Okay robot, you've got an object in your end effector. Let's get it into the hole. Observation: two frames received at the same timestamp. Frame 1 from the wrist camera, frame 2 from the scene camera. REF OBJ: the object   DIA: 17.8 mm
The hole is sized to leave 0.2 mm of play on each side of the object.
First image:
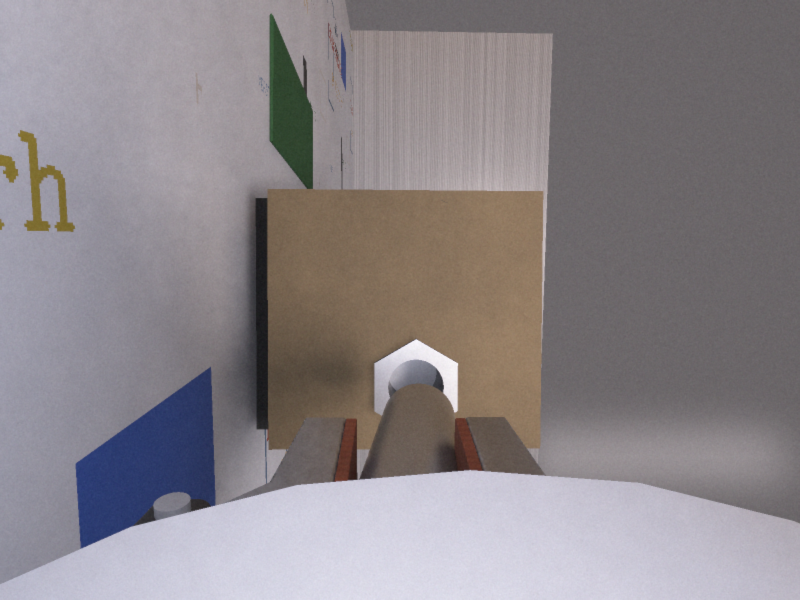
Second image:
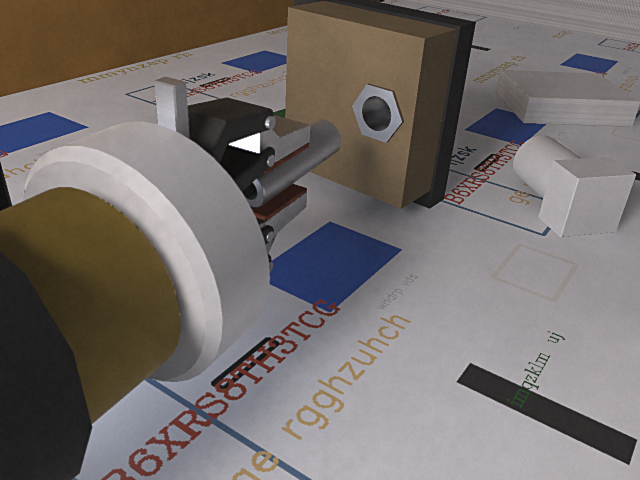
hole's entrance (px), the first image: [416, 387]
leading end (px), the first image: [419, 418]
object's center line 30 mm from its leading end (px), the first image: [411, 469]
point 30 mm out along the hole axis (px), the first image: [421, 409]
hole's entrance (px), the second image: [376, 113]
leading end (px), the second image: [325, 137]
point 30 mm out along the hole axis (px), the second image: [340, 128]
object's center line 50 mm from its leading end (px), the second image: [256, 182]
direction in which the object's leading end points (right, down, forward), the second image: [0.57, -0.49, 0.66]
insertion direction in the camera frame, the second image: [0.63, -0.38, 0.68]
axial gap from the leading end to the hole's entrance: 41.2 mm
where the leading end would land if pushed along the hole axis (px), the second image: [375, 116]
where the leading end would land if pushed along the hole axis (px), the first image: [412, 386]
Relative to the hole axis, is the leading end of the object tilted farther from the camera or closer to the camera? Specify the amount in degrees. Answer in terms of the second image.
farther, 1°
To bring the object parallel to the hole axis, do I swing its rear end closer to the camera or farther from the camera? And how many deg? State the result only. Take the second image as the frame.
farther, 1°
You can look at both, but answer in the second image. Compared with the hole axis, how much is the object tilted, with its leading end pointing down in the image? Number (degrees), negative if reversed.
-7
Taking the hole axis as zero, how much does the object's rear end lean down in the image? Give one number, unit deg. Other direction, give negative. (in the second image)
7
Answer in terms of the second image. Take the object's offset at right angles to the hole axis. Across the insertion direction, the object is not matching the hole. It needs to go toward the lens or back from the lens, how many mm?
Toward the lens, 1.0 mm.
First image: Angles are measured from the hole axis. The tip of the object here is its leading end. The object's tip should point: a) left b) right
a
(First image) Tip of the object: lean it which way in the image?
Left
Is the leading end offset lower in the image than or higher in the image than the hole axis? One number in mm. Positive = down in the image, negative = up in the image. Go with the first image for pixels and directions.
-0.4
